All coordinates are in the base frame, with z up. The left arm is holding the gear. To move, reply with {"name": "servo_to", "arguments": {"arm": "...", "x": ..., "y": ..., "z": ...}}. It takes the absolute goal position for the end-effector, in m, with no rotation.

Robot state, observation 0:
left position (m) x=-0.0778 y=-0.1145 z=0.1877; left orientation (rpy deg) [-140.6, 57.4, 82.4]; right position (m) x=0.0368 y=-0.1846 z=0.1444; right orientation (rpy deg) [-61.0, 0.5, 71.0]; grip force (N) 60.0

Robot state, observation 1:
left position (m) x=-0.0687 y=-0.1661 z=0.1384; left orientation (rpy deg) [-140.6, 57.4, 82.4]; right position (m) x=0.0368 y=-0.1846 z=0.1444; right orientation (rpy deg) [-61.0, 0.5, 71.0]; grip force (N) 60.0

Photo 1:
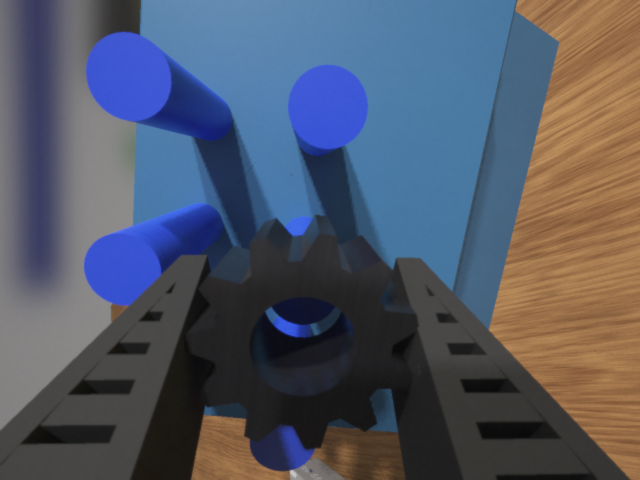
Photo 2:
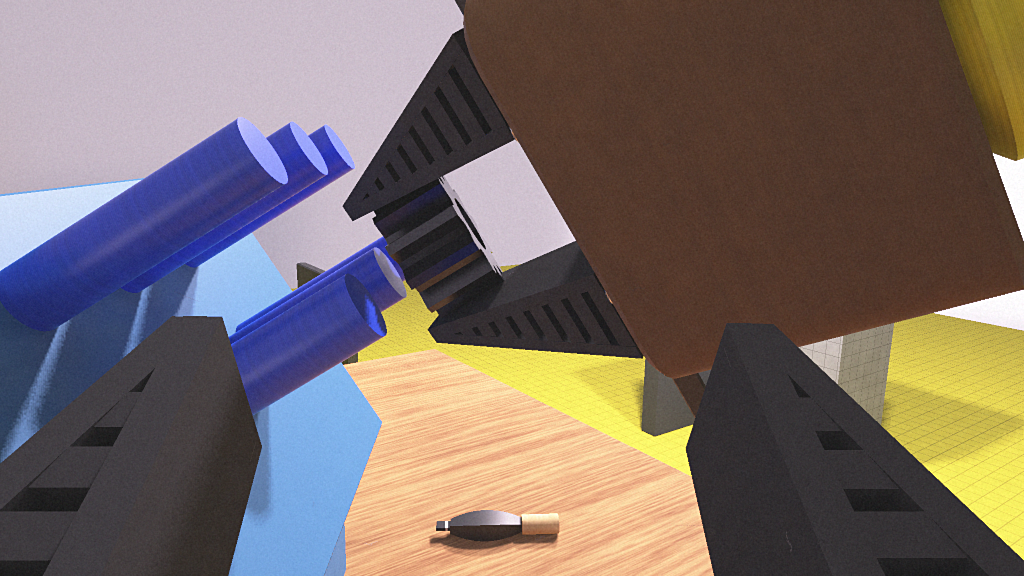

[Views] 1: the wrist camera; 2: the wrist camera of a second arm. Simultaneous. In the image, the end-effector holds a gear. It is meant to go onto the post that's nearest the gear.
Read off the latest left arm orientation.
[-140.6, 57.4, 82.4]
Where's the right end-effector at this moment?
x=0.0368 y=-0.1846 z=0.1444
